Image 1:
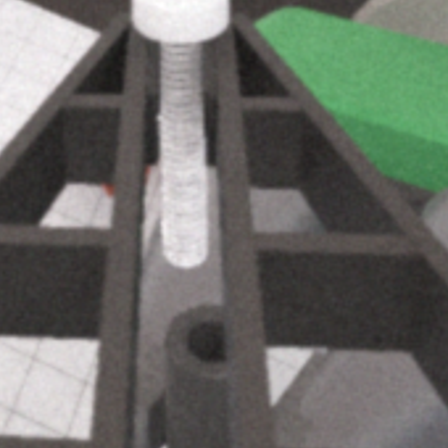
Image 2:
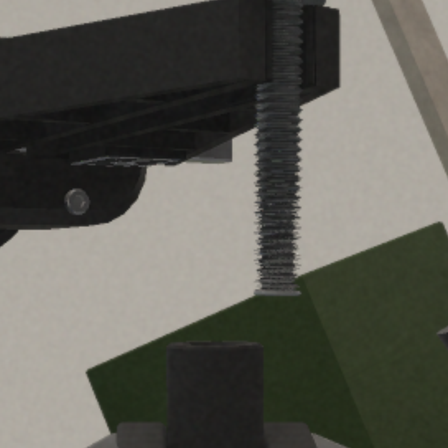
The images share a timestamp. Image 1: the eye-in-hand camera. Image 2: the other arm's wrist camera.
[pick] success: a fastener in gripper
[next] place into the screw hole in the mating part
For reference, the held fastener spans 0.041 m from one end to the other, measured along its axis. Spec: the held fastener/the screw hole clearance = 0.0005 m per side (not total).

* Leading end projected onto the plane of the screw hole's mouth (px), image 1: [185, 288]
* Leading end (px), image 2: [276, 295]
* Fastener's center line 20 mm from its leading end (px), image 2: [278, 131]
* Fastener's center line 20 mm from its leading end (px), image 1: [182, 128]
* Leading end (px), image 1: [185, 252]
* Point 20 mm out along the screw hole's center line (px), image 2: [213, 186]
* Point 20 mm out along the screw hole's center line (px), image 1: [215, 212]
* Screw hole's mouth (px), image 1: [213, 337]
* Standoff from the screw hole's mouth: 6.2 mm
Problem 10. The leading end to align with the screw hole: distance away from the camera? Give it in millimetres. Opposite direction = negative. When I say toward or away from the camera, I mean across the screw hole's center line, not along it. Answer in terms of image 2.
4.9
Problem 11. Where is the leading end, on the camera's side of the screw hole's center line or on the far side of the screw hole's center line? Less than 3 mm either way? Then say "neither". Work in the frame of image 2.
Camera's side
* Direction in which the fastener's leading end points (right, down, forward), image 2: [-0.01, 1.00, 0.01]
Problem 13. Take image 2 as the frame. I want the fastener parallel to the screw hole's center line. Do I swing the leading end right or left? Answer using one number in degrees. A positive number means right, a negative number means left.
1
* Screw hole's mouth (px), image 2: [214, 343]
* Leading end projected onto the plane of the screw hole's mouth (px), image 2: [277, 345]
